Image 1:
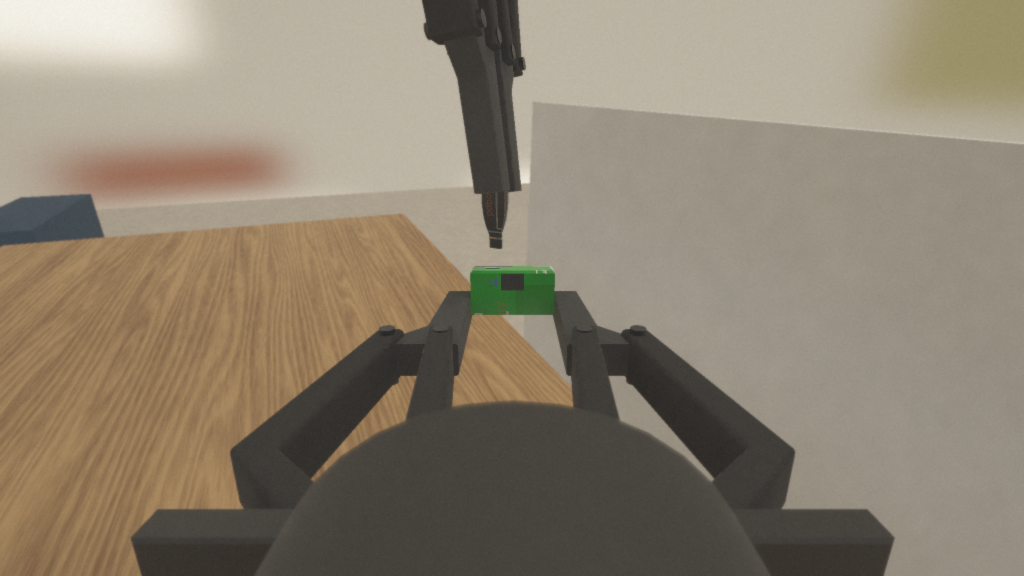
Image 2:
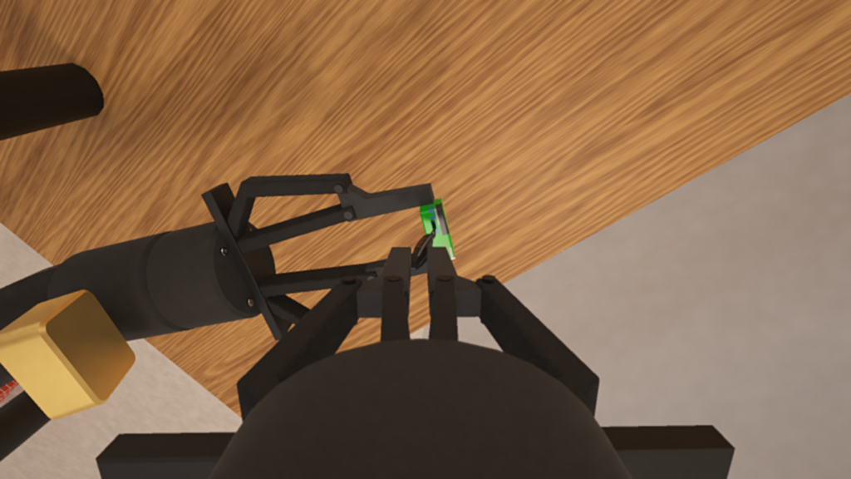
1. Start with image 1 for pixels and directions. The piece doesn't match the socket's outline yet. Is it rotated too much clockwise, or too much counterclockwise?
It's rotated too much clockwise.
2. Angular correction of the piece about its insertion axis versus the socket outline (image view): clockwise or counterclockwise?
counterclockwise
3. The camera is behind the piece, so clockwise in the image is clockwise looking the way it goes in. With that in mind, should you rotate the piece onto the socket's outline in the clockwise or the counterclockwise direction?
Rotate it in the counterclockwise direction.
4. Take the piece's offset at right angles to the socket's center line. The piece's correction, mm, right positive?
-1.1 mm
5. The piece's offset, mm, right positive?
1.1 mm
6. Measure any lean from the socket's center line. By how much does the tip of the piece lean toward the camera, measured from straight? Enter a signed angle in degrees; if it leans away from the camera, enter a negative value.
-19°
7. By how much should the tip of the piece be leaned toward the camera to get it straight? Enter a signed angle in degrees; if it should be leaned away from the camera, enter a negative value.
19°
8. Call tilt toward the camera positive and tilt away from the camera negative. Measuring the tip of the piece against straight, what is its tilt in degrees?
-19°
